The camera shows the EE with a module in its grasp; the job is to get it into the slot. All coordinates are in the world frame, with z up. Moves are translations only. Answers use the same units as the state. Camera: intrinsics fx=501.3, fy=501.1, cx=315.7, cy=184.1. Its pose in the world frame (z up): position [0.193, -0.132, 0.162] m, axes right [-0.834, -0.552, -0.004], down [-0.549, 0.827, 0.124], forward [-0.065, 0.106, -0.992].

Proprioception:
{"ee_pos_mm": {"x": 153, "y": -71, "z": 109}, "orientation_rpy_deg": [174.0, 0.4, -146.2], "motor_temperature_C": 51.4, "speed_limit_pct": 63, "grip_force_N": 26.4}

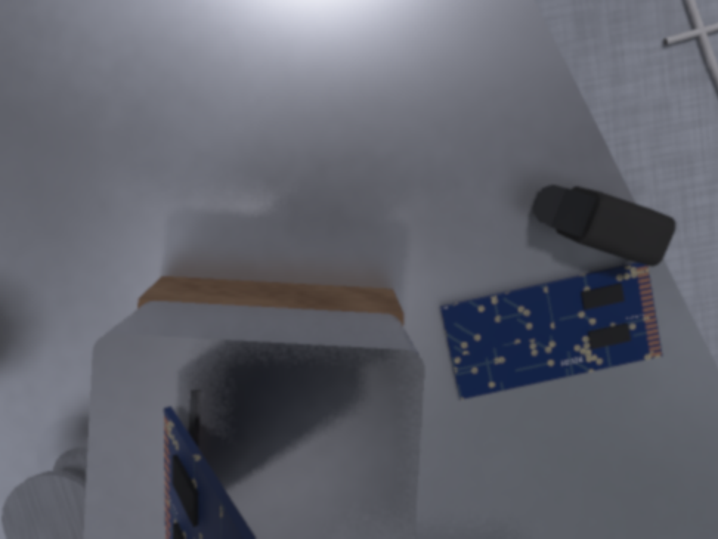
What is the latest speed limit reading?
63%
